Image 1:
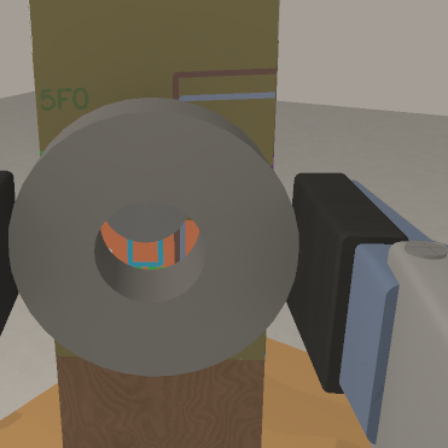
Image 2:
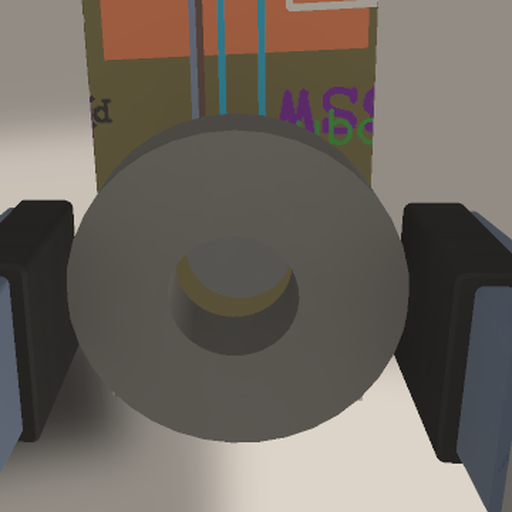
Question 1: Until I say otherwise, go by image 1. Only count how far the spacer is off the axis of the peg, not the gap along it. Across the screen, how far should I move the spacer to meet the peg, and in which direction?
1.1 mm to the left
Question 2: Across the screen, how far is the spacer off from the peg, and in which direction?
1.1 mm to the right
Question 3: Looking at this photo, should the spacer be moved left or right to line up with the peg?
It should be moved left.
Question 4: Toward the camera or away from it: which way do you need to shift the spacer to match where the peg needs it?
Toward
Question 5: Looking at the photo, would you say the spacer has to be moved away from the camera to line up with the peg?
No
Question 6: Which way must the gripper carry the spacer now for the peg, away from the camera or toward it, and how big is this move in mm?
Toward the camera, 1.3 mm.
